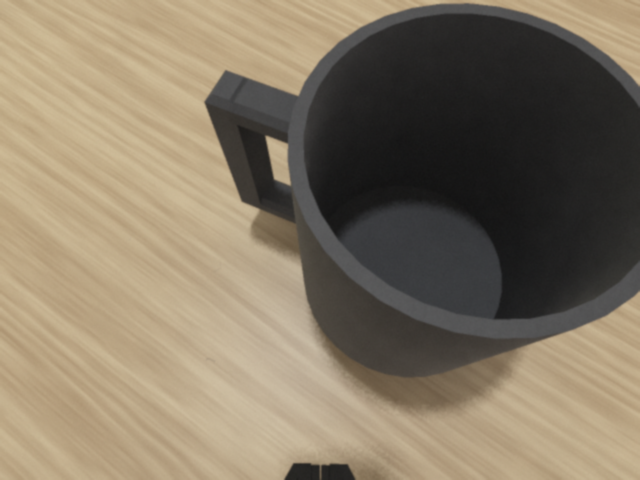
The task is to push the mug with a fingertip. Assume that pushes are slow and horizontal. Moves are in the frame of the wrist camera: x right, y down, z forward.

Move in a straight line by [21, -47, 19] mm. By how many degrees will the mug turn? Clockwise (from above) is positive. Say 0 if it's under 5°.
0

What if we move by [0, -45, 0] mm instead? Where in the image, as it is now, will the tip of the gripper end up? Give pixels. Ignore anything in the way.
[320, 270]
